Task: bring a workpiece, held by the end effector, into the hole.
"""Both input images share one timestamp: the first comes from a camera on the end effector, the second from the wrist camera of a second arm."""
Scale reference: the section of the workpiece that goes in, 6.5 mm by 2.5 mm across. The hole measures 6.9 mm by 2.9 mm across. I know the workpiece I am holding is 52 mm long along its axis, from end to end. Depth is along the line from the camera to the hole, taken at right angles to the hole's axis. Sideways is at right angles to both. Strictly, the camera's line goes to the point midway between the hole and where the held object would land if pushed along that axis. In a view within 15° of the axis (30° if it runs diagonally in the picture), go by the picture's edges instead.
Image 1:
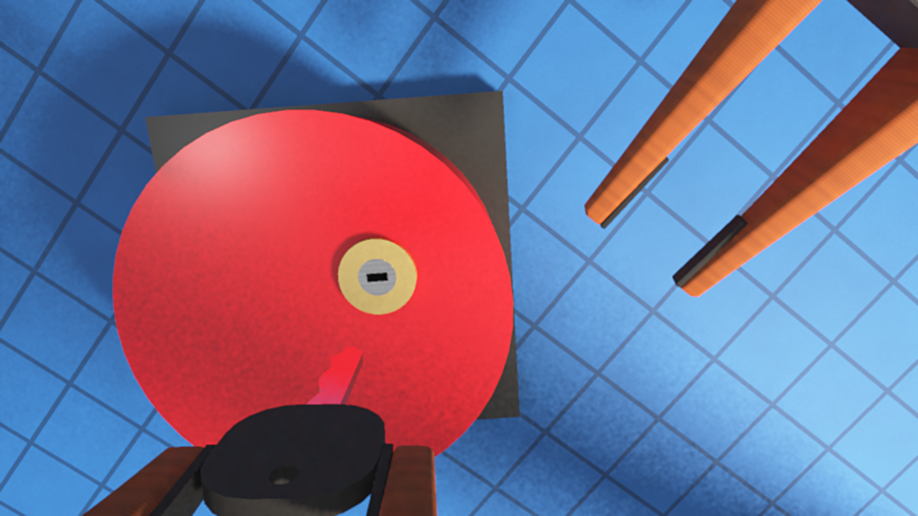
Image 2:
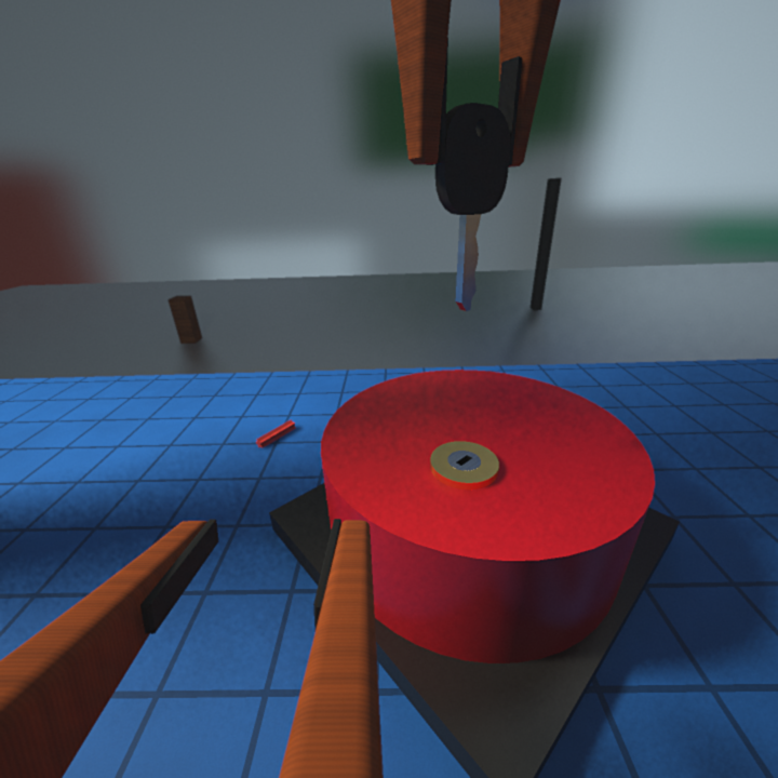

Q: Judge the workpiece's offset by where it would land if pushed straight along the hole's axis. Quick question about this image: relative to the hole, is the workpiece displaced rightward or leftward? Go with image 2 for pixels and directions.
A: It's displaced leftward.
